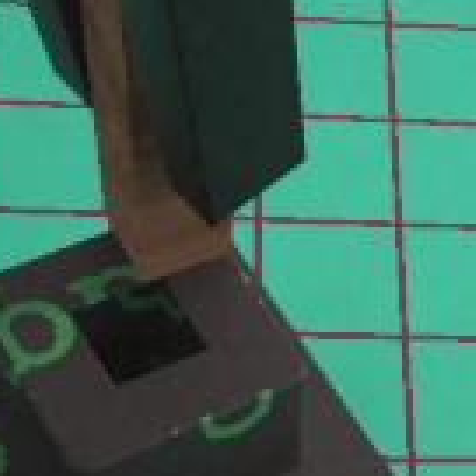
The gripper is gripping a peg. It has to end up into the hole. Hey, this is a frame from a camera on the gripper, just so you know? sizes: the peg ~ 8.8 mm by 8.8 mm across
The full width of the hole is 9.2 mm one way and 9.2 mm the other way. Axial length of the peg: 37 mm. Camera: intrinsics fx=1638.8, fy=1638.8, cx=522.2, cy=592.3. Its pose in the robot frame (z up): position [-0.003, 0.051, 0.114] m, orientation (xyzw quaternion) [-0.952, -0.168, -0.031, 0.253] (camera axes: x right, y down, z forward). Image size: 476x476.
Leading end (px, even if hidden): (169, 237)
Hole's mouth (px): (138, 328)
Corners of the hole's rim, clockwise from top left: (68, 310), (160, 274), (208, 346), (115, 384)
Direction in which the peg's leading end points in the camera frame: [-0.14, 0.47, 0.87]

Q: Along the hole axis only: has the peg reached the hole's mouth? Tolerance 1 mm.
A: Yes
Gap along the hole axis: 1 mm
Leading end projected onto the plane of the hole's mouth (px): (169, 240)
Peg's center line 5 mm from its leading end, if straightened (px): (166, 200)

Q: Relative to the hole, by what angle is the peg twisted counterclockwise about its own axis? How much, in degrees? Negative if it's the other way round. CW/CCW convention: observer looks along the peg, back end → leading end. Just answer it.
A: -3

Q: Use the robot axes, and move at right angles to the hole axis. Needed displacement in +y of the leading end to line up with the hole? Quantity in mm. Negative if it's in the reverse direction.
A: -10

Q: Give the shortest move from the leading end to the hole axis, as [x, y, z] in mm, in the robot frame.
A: [1.6, -10.4, 0.0]

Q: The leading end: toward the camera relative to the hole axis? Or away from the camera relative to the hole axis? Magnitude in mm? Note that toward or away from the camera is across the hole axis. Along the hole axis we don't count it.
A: Away, 10 mm

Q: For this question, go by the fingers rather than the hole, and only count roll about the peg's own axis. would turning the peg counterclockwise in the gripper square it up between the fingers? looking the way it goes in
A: yes

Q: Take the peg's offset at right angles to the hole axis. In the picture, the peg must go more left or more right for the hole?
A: More left

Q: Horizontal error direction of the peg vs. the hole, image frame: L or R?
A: R

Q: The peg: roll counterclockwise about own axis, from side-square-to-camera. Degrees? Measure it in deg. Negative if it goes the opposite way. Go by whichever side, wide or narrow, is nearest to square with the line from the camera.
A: 22

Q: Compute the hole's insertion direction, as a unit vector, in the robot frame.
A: [0.00, 0.00, -1.00]

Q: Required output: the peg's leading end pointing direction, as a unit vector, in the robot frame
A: [0.00, 0.00, -1.00]
